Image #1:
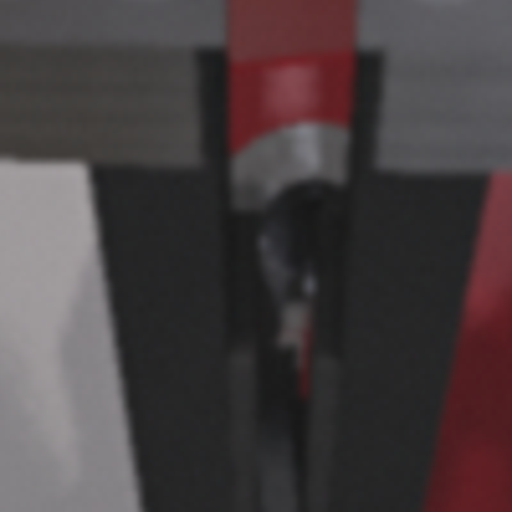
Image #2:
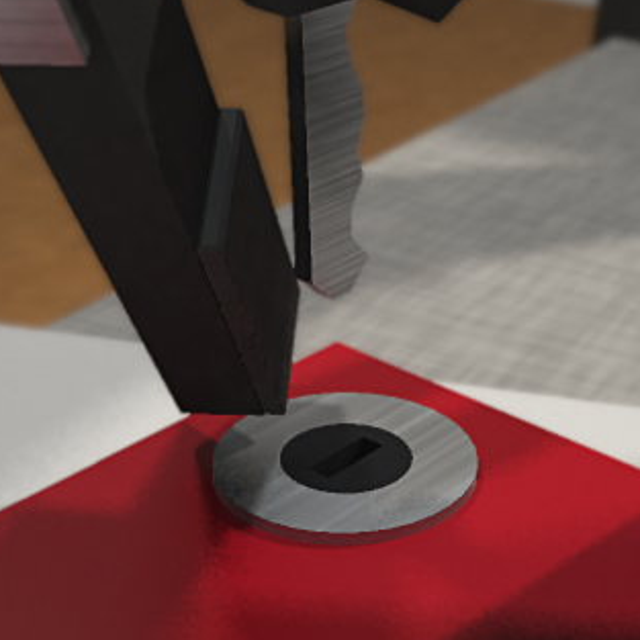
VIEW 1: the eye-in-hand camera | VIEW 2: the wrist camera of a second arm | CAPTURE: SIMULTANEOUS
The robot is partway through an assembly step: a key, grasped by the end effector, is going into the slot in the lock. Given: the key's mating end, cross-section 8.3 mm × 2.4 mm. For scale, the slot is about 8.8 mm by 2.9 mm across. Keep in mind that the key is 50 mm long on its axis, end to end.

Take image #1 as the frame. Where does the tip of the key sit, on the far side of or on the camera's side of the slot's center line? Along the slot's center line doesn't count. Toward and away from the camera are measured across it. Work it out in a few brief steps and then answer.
Image #1: tip at [300, 293], slot at [313, 228]
Image #2: tip at [333, 292], slot at [346, 457]
Let g be the gap along the axis, d the offset away from image #1's camera, and s the offset to the right in image #1
s ≈ -0.7 mm
In image #1 it looks 8.0 mm out along the axis: 0.35 g + 0.94 d = 8.0
In image #2 it looks 16.8 mm out along the axis: 0.85 g - 0.31 d - 0.43 s = 16.8
Solving: g = 19.8 mm, d = 1.1 mm
Answer: Far side

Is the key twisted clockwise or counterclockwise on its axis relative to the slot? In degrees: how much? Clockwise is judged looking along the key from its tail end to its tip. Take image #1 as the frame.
Clockwise, 1°

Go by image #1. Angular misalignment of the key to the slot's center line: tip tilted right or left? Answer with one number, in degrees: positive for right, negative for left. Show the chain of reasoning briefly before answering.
Tip at [300, 293]
30 mm back along its center line: [289, 411]
If it were straight, that would be at [288, 401]
The difference has a component of 2.3 px right
At about 9.26 px/mm, that's 2.3 / 9.26 = 0.2 mm
Its tail end leans asin(0.2 / 30) = 0° that way
Answer: 0

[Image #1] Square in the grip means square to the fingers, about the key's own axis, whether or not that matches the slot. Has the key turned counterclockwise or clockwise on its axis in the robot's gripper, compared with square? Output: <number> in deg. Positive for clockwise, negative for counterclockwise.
-7

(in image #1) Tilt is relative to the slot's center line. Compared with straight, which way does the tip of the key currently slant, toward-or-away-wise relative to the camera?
Toward the camera

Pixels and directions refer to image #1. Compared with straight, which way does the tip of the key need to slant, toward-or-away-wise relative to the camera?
Away from the camera
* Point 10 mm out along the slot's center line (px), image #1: [310, 256]
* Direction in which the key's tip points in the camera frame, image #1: [0.06, -0.53, 0.85]
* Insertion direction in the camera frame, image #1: [0.07, -0.49, 0.87]
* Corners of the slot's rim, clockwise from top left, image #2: [308, 469], [363, 436], [383, 446], [328, 478]
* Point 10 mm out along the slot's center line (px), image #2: [346, 376]
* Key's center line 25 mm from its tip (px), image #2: [326, 54]
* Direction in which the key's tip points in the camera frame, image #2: [-0.05, 0.86, 0.50]
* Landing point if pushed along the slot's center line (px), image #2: [333, 457]
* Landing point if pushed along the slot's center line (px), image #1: [307, 236]
